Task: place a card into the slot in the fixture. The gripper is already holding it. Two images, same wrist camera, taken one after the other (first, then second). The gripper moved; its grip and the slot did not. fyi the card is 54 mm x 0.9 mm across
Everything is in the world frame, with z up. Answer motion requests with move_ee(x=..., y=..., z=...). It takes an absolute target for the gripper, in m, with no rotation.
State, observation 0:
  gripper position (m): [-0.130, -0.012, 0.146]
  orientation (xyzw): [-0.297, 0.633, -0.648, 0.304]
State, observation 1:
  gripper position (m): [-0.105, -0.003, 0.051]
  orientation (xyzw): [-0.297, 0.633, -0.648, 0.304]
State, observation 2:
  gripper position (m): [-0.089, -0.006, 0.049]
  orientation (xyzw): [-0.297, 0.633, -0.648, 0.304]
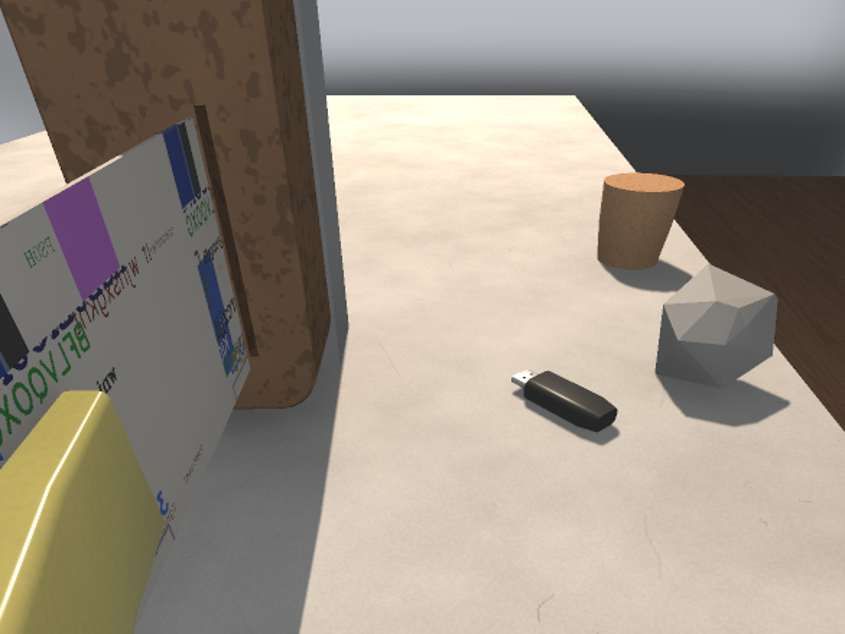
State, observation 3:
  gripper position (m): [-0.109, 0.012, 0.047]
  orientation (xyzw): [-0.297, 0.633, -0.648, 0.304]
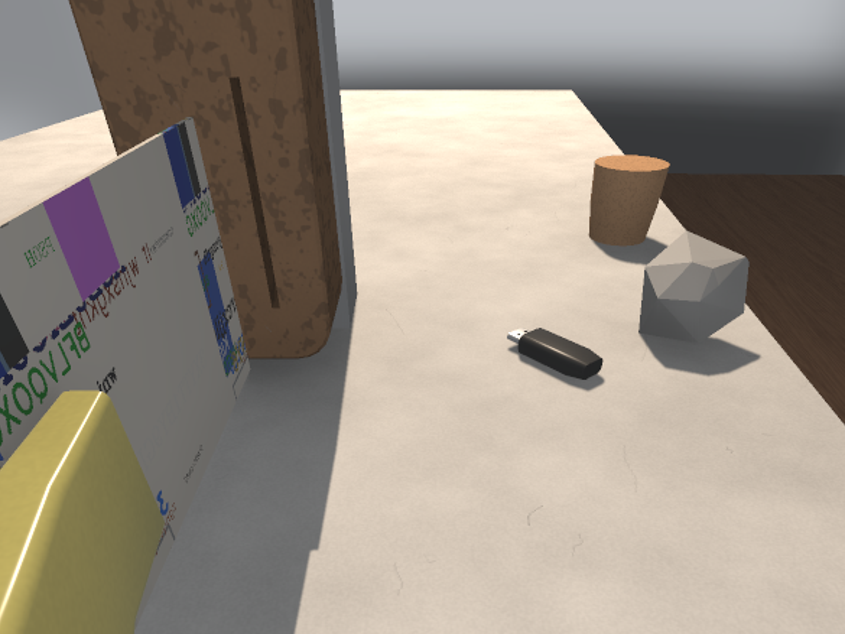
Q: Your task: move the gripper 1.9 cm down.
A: move_ee(x=-0.109, y=0.012, z=0.028)
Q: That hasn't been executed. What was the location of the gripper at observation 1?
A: [-0.105, -0.003, 0.051]
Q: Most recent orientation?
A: [-0.297, 0.633, -0.648, 0.304]
